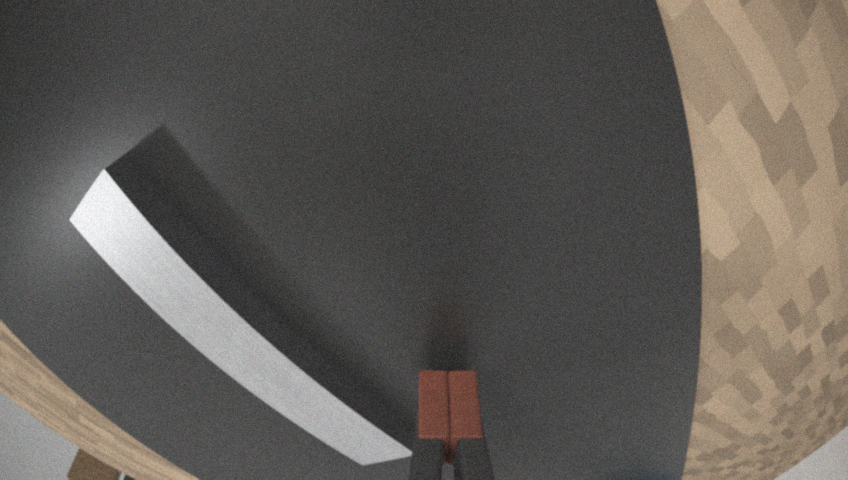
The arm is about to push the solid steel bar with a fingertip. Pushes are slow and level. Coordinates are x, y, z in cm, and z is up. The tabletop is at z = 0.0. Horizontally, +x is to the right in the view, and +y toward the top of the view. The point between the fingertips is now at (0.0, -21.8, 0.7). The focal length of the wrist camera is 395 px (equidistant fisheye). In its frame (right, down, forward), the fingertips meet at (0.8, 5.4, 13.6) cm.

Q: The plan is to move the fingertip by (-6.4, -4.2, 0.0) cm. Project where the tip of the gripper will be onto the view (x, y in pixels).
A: (302, 432)

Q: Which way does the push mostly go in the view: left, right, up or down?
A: left

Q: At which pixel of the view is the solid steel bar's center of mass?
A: (262, 355)

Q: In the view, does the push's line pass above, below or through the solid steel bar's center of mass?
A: Below it

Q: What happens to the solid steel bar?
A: It slides, and turns clockwise by about 30° (seen from above).

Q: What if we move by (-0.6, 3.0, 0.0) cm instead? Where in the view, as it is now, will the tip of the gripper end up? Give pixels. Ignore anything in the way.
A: (429, 333)
